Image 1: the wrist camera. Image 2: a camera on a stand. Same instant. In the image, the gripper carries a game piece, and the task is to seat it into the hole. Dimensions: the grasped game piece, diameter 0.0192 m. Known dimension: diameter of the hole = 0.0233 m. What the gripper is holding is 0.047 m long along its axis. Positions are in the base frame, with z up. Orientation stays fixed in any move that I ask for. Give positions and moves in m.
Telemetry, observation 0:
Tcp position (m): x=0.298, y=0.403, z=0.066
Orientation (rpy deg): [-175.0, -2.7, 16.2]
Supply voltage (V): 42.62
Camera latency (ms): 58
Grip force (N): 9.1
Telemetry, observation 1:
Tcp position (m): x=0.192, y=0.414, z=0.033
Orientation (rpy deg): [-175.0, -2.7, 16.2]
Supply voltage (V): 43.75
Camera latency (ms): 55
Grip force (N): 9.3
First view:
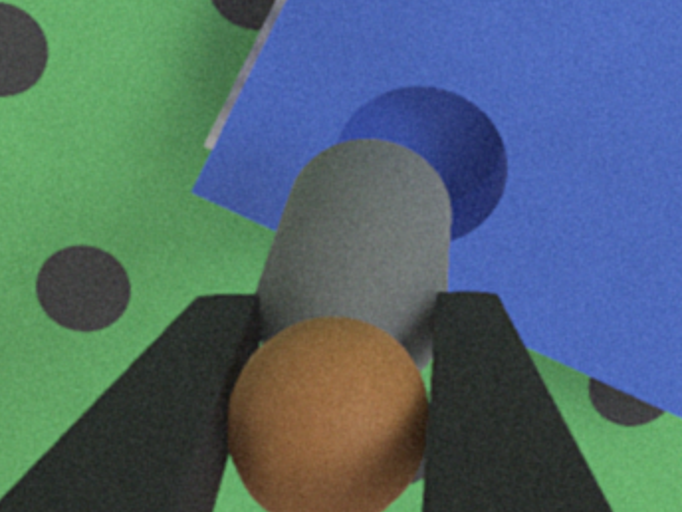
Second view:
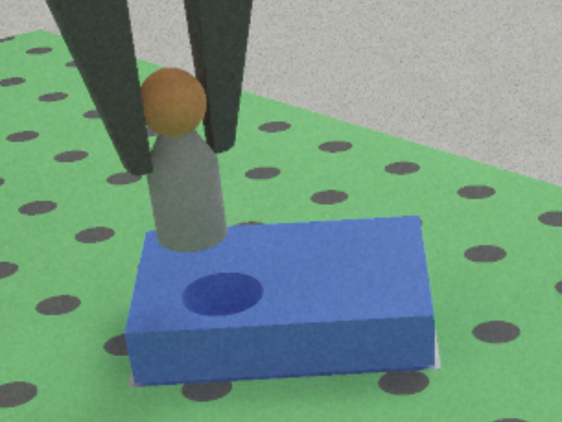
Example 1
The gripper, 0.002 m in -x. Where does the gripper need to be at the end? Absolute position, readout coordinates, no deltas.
x=0.190, y=0.414, z=0.033
